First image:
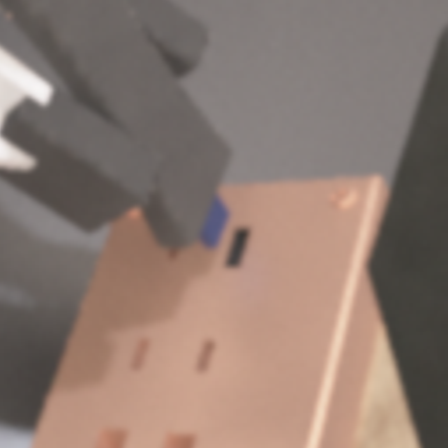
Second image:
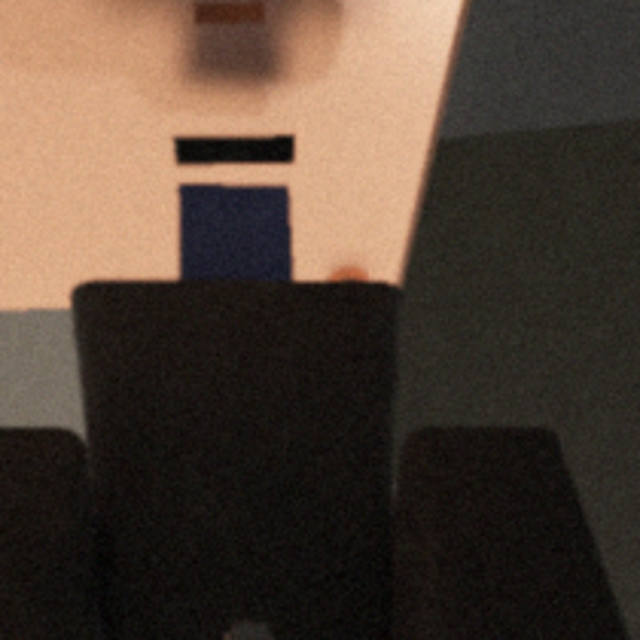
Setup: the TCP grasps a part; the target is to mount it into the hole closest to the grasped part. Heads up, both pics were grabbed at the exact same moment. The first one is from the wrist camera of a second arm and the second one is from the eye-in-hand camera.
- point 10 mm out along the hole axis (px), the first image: x=217, y=215
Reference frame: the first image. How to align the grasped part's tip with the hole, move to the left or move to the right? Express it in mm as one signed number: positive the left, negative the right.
-1.4
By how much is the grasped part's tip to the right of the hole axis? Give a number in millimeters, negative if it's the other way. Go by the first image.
-1.4
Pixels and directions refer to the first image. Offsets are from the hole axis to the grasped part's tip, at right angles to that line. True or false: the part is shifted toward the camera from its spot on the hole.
False
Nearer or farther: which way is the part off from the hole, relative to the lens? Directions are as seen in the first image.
Farther
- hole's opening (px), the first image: x=237, y=247
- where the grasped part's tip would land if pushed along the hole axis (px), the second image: x=233, y=135
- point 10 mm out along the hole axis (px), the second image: x=234, y=259
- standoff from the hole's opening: 5.3 mm
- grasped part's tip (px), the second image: x=233, y=193
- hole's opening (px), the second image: x=234, y=150
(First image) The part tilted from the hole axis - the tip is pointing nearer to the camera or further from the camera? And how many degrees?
2 deg nearer
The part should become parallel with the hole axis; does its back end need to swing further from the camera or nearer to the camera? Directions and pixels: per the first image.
nearer
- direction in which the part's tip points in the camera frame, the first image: [0.52, 0.63, 0.58]
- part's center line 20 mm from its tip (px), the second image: x=240, y=430
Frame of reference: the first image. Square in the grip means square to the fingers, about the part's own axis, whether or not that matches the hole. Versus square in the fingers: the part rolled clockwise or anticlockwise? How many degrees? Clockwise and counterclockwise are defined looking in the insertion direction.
3 deg clockwise
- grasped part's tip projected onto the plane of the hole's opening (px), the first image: x=229, y=248
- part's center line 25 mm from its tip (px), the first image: x=161, y=144
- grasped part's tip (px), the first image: x=218, y=231
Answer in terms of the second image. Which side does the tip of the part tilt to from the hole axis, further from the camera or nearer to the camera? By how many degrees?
1 deg further
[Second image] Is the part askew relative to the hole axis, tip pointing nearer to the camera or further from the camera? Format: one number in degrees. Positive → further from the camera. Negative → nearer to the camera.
1
